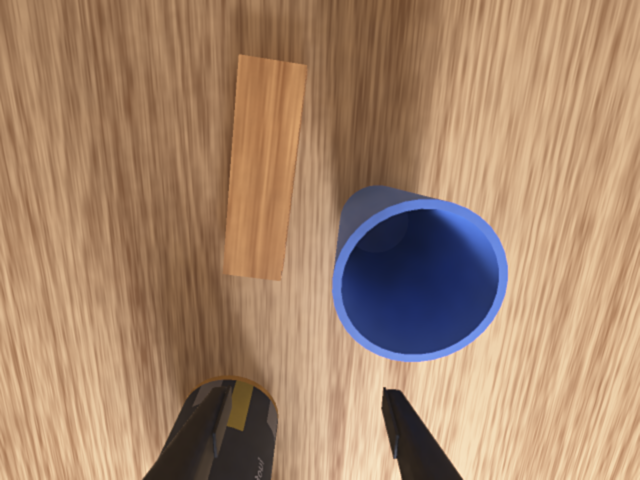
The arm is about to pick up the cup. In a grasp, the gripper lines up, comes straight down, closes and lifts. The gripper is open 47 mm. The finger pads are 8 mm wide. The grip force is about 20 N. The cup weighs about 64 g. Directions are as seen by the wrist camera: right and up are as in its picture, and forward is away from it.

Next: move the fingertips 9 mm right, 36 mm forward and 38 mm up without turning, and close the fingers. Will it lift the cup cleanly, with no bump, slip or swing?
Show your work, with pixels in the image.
Open fingertips: (275, 264) and (389, 267)
Their height above the table: 96 mm
Way in: clear.
The fingers overlap it by 10 mm from their tips.
Width at the pads: 5 mm
Once gripped, the pads press on it head-on.
Weight: about 64 g
Center of mass: (391, 244), 32 mm horizontally from the middle of where it's gripped
The pads can hold that.
Answer: Yes
